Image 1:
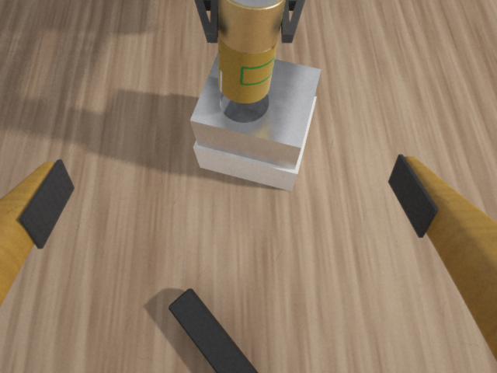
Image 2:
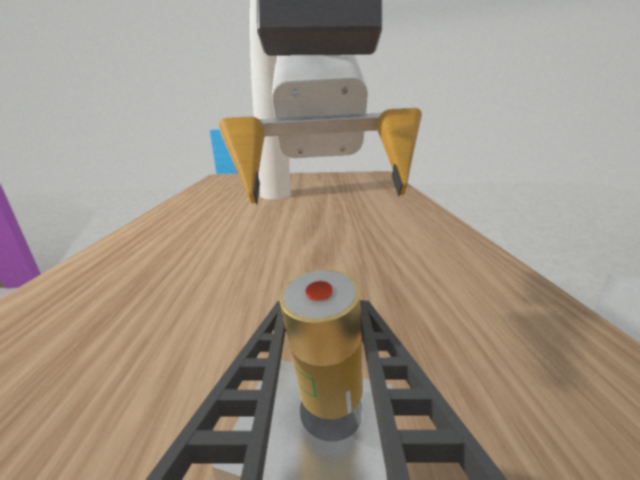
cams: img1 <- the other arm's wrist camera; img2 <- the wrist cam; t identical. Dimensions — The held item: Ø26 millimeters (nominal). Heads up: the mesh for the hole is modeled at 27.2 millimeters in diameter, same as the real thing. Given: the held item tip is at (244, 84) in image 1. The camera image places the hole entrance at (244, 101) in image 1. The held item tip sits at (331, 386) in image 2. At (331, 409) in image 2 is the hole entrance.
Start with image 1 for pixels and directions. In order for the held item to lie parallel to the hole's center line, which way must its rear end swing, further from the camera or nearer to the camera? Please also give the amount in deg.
6° nearer
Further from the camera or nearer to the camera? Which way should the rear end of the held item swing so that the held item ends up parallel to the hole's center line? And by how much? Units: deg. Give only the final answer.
6° nearer
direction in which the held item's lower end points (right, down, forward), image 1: [-0.09, 0.47, 0.88]
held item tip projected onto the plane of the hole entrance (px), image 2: (331, 410)
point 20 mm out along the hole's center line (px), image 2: (331, 374)
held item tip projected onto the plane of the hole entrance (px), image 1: (244, 100)
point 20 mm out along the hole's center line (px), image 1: (243, 76)
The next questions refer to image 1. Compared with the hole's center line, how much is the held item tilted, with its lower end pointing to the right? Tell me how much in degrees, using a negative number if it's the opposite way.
-5
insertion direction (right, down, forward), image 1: [-0.01, 0.38, 0.93]
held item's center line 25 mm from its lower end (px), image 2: (325, 344)
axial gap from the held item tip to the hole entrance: 13.8 mm
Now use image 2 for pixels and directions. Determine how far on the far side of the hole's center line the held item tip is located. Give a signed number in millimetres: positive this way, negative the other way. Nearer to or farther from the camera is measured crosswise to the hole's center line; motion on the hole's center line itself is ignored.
-0.5
